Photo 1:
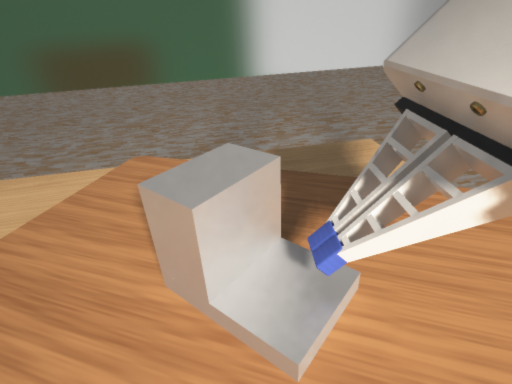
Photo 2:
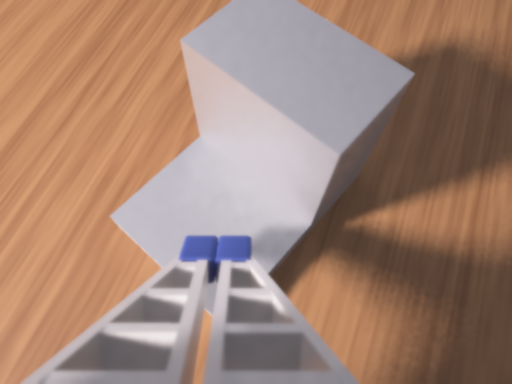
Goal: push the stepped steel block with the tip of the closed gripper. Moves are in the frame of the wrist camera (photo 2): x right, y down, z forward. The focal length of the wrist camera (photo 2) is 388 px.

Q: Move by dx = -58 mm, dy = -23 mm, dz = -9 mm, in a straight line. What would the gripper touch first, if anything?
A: Nothing

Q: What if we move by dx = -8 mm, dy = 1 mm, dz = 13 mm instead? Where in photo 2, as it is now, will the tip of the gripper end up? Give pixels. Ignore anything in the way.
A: [198, 243]

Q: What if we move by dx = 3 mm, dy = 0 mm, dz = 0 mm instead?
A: [229, 246]
